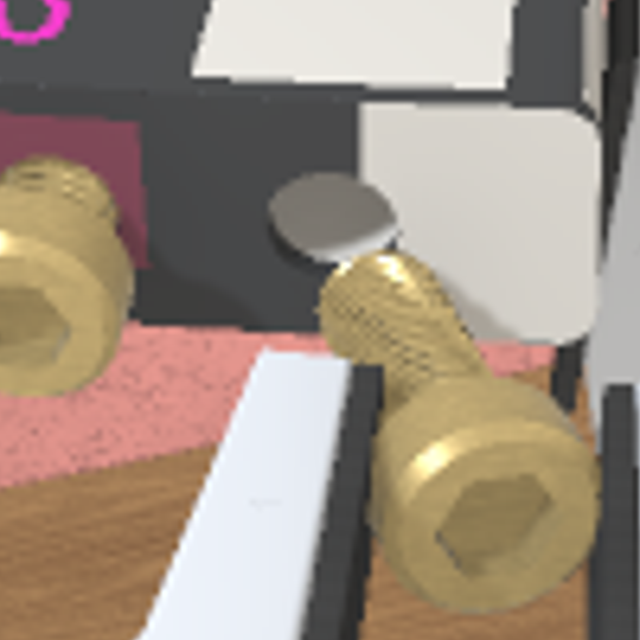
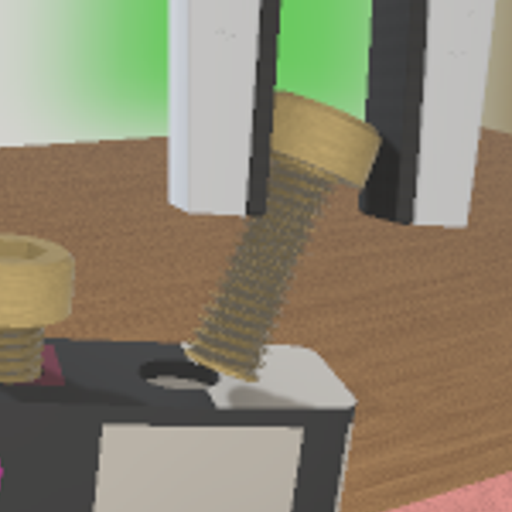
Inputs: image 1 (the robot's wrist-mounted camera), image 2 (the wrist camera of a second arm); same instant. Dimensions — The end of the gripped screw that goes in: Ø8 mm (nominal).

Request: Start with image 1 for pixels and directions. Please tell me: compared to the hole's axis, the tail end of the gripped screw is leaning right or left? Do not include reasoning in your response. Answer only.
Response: Right
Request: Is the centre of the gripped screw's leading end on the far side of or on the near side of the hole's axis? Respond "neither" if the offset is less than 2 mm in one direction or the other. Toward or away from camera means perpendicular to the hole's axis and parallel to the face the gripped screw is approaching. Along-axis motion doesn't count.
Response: Far side
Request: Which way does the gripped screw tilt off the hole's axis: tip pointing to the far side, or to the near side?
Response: Far side
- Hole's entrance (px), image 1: [332, 227]
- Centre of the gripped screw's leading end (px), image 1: [378, 303]
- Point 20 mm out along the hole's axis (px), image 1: [294, 433]
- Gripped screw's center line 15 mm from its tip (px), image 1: [441, 420]
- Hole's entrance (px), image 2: [179, 374]
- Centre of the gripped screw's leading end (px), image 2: [219, 368]
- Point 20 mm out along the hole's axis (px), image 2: [200, 178]
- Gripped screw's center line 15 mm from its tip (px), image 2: [279, 224]
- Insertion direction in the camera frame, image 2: [-0.09, 0.99, 0.08]
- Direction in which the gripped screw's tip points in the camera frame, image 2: [-0.38, 0.92, -0.12]
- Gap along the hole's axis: 2.2 mm
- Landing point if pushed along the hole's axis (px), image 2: [217, 390]
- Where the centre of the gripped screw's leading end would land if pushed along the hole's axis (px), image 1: [381, 281]
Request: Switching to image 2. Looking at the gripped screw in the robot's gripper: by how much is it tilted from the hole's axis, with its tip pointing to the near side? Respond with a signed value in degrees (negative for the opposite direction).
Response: 14
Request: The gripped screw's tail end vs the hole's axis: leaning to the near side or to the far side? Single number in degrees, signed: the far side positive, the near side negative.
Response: 14
